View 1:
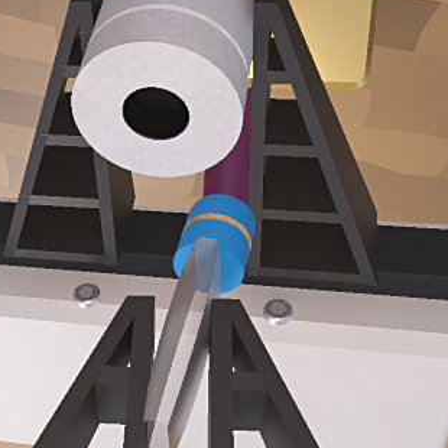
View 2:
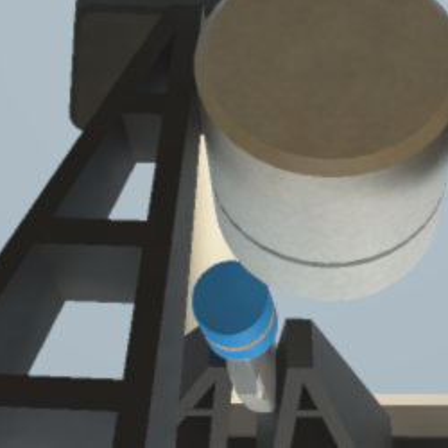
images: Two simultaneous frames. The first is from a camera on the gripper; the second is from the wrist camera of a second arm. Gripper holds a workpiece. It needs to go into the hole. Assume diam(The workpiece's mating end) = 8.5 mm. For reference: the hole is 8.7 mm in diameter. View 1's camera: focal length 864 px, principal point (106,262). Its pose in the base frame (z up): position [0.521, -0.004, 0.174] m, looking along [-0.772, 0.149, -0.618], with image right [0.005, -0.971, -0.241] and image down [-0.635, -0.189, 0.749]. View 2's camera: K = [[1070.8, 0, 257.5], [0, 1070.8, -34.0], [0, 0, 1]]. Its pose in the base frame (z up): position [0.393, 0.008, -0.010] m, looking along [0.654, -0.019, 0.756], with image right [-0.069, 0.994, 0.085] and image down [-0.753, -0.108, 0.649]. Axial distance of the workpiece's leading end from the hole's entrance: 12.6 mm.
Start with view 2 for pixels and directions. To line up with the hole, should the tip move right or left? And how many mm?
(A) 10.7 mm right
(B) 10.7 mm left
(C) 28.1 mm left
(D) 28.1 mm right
A
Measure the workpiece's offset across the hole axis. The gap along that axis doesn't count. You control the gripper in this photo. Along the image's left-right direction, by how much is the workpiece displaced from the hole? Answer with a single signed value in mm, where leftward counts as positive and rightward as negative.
+10.7 mm
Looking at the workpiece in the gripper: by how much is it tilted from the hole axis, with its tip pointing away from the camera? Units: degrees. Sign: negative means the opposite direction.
-5
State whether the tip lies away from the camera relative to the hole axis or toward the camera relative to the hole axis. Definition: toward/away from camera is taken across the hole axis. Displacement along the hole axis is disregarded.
toward
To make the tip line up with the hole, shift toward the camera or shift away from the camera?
away
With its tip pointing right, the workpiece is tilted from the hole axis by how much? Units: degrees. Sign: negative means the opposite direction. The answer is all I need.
-5
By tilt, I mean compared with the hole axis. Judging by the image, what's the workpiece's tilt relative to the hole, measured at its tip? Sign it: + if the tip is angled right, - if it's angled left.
-5°
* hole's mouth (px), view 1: (155,114)
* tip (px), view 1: (222,218)
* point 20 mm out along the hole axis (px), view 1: (128,224)
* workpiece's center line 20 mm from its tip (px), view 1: (187,337)
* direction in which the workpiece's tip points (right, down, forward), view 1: [0.28, -0.69, 0.67]
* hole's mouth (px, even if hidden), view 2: (326,192)
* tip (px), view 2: (229,297)
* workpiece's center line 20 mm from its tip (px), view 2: (253,351)
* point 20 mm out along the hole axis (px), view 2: (325,278)
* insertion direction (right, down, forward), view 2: [-0.04, -0.65, -0.76]
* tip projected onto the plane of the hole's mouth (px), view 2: (221,242)
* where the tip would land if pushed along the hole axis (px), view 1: (233,151)
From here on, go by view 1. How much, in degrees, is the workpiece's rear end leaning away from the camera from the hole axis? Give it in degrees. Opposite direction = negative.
-4
